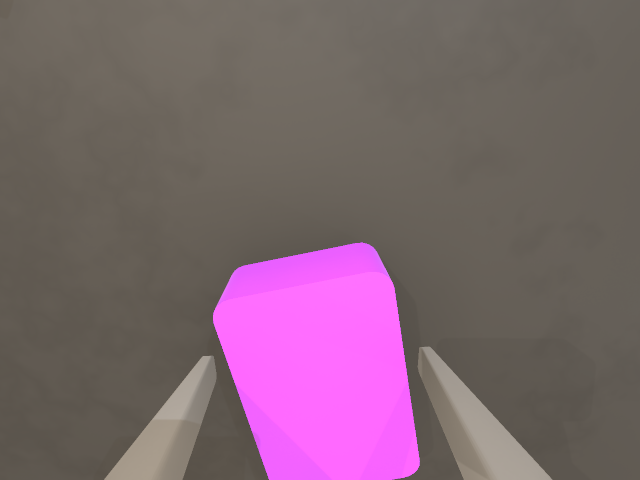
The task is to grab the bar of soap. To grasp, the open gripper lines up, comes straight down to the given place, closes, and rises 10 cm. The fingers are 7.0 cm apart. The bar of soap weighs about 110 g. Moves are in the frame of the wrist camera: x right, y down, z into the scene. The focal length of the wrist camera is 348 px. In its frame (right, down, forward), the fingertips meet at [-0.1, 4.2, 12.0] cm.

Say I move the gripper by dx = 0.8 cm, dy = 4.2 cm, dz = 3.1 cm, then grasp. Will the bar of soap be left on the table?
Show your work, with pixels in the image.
Open fingertips: [254, 436] and [416, 428]
Their height above the table: 0.8 cm
Way in: clear.
The fingers overlap it by 1.8 cm from their tips.
Width at the pads: 5.8 cm
Once gripped, the pads press on it about 5° from head-on.
Weight: about 110 g
Center of mass: [324, 372], 3.7 cm horizontally from the middle of where it's gripped
The pads can hold that.
Answer: No.

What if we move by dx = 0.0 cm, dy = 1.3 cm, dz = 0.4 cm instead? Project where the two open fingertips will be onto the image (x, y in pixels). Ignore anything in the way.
[219, 397] and [415, 388]

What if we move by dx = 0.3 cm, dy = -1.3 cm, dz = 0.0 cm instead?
[223, 328] and [426, 320]
